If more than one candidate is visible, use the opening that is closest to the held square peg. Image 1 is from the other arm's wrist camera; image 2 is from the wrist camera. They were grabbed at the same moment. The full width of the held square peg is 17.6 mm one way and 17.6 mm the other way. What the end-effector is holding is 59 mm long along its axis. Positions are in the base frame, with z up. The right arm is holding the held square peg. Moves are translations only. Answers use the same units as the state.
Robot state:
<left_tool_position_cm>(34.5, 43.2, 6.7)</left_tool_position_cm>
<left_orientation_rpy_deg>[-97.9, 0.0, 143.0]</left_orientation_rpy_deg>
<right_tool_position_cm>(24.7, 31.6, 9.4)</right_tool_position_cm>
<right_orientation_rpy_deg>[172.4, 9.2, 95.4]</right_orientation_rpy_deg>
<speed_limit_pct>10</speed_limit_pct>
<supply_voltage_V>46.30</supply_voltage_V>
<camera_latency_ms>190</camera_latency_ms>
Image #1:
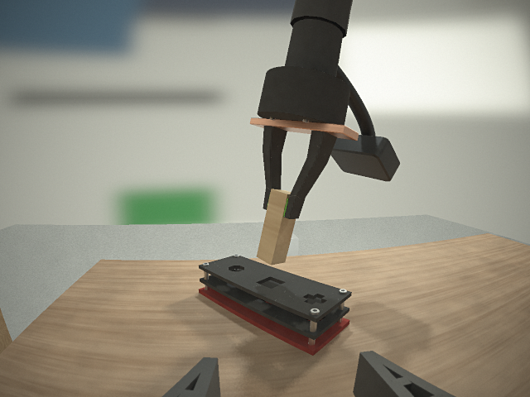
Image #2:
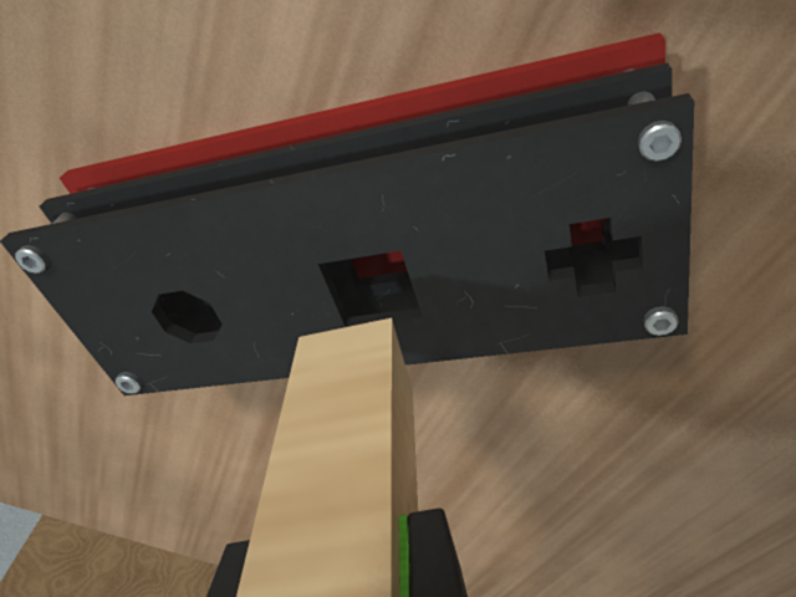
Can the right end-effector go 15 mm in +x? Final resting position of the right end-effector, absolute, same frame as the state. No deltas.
(26.2, 31.6, 9.4)
